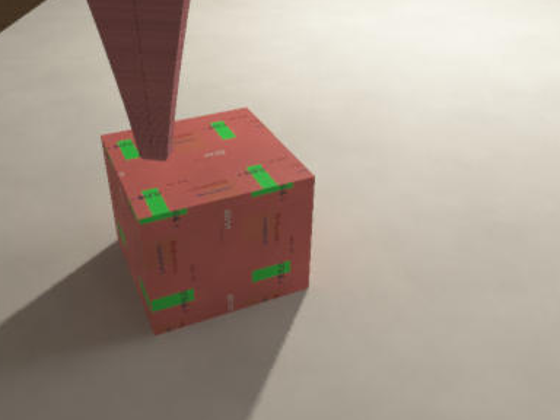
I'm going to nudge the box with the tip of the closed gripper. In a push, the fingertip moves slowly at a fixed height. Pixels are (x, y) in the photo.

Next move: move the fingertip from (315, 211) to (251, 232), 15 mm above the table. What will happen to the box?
It slides along with almost no turn.
